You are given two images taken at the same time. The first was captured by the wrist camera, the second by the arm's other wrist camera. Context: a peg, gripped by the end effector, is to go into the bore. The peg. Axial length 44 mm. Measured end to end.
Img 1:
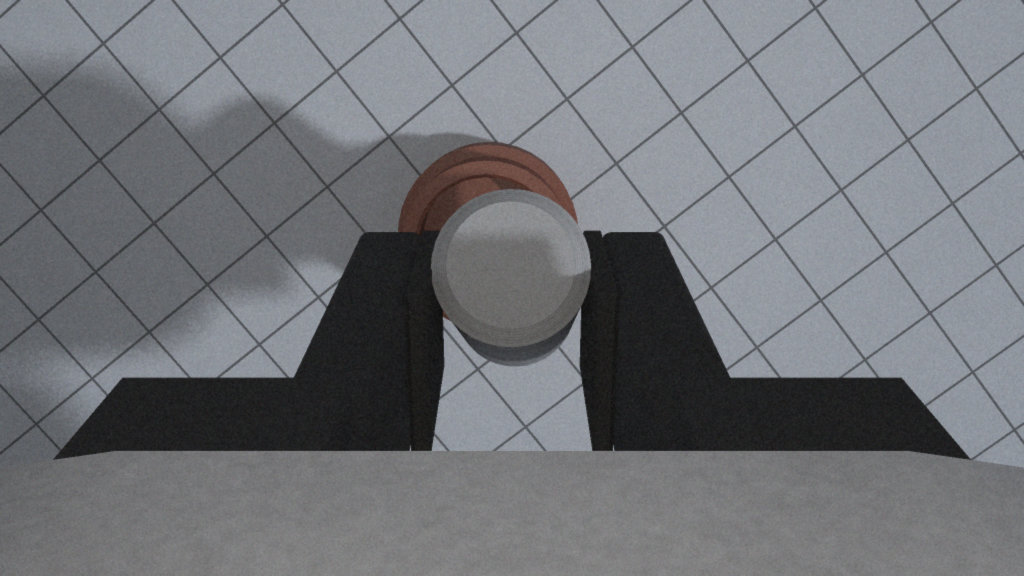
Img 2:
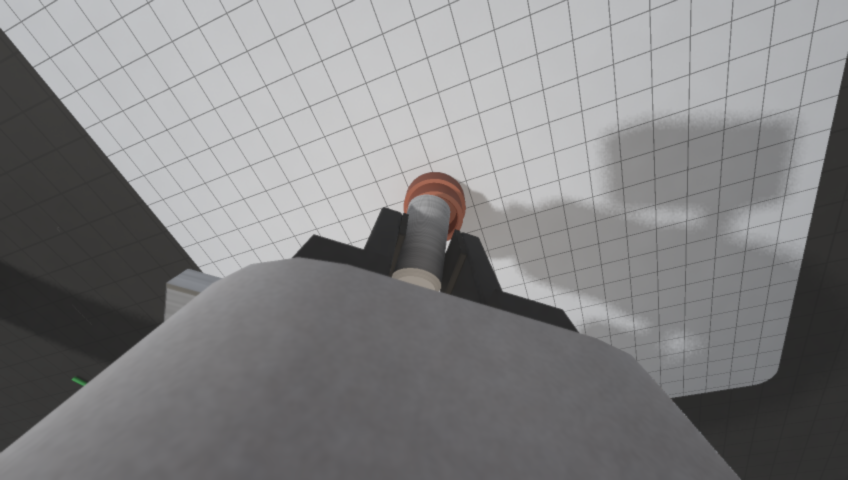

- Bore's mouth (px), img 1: x=486, y=246
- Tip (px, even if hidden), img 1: x=515, y=308
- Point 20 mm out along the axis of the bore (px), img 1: x=483, y=267
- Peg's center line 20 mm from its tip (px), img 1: x=513, y=291
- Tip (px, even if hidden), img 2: x=429, y=207
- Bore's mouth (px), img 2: x=433, y=218
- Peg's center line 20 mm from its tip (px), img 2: x=423, y=240
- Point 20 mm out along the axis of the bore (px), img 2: x=432, y=238
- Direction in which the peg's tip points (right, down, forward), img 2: [0.14, -0.74, 0.65]
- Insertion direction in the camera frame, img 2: [0.05, -0.50, 0.87]
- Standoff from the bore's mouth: 9 mm
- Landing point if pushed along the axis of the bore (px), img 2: x=430, y=200
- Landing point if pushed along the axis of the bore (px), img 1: x=515, y=297
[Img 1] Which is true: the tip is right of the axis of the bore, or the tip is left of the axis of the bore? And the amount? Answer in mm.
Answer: Right, 5 mm
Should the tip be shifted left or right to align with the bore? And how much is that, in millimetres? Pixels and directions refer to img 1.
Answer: Left, 5 mm
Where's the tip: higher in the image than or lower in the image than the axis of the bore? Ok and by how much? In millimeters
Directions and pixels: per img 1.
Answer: Lower, 9 mm
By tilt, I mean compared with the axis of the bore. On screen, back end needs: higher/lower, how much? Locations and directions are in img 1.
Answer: Lower, 19°
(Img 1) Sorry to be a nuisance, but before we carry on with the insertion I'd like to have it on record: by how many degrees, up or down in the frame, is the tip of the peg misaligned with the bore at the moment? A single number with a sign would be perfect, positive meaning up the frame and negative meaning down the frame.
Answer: -19°
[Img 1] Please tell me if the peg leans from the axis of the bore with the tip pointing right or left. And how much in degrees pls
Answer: Right, 1°
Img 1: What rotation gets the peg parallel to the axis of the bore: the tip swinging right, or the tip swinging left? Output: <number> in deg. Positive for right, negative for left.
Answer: -1
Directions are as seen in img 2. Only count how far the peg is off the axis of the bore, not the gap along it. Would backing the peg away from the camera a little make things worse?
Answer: No
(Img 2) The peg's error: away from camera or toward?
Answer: Toward the camera.
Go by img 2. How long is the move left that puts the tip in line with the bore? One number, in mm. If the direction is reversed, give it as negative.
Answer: -2
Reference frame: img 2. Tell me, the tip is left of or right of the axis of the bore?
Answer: Left
